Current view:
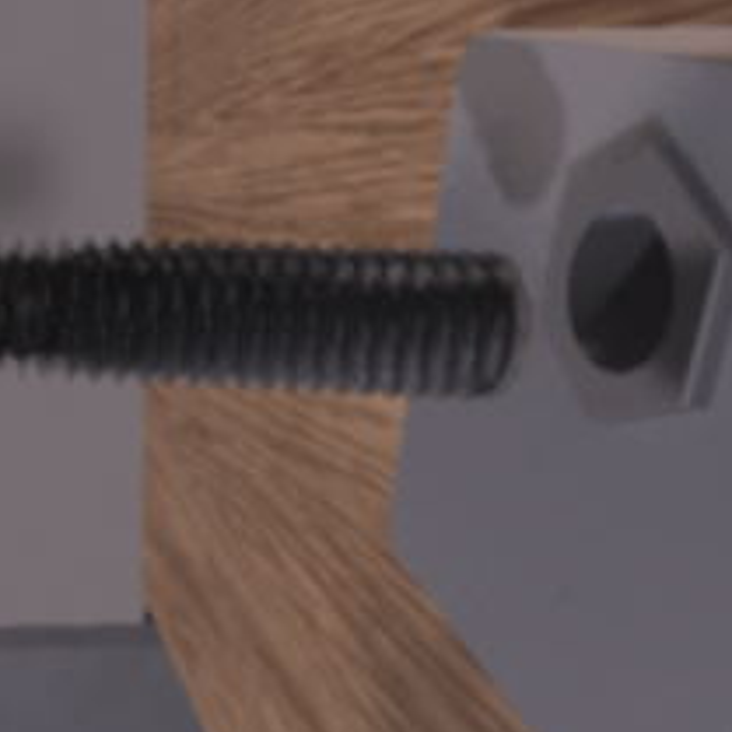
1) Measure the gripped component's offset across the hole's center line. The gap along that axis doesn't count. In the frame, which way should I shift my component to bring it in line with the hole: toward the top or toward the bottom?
top
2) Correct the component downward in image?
No
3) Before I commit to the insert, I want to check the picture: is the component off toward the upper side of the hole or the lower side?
It's off toward the lower side in the picture.
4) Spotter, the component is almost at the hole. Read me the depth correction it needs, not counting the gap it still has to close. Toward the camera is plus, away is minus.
+4 mm
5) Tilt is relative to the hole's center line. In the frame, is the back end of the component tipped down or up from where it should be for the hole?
up
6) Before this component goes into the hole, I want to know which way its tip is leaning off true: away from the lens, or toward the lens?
Toward the lens
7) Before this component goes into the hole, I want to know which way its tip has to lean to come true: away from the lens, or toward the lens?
Away from the lens
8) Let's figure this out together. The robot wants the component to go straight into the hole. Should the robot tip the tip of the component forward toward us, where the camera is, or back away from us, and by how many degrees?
Back away from us, 3 degrees.
